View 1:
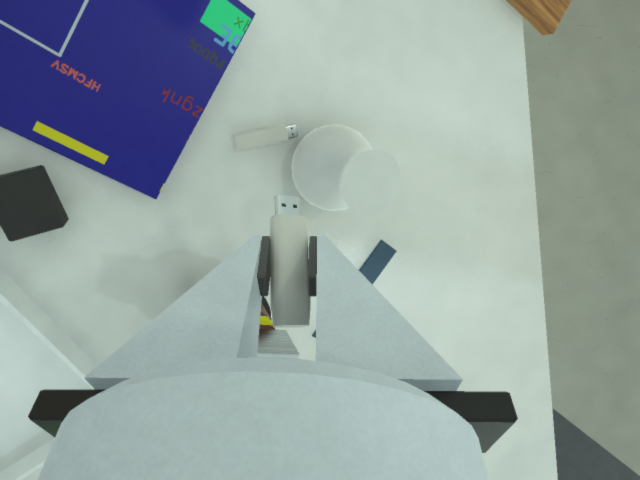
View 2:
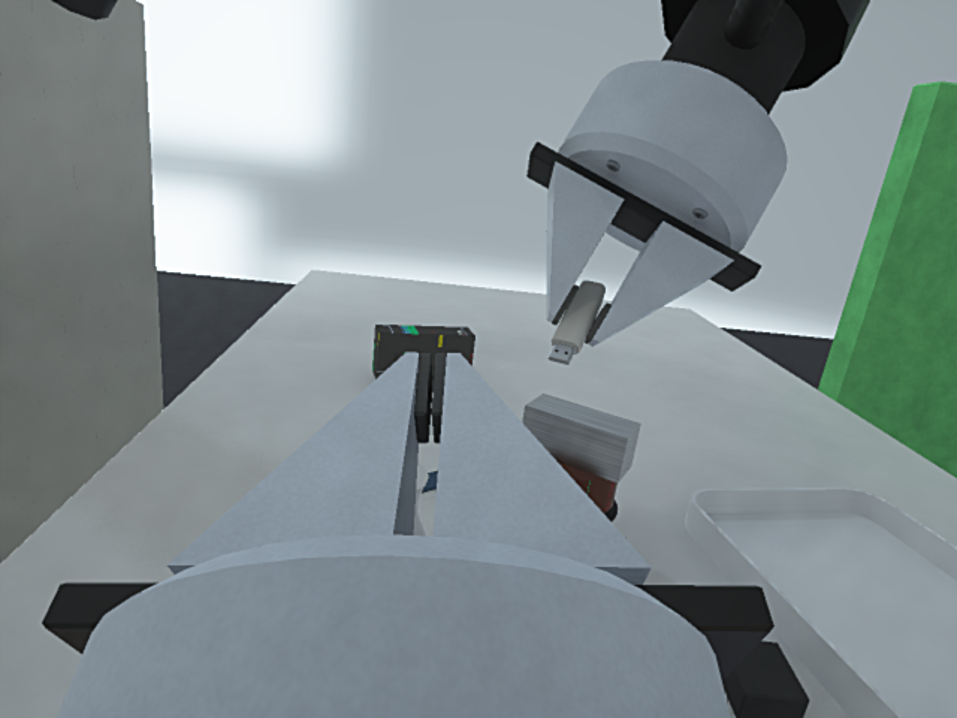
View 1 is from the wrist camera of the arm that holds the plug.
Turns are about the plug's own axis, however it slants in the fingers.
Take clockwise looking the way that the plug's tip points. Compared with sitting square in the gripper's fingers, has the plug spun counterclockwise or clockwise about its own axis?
clockwise

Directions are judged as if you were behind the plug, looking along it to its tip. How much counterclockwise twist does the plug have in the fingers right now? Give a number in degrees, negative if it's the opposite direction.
-23.0

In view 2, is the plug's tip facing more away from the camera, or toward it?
toward

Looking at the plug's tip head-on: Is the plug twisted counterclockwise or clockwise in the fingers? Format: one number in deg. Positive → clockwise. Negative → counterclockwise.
-23.0

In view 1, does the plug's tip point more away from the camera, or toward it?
away

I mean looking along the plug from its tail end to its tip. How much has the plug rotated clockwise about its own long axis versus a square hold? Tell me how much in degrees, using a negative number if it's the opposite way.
+23.0
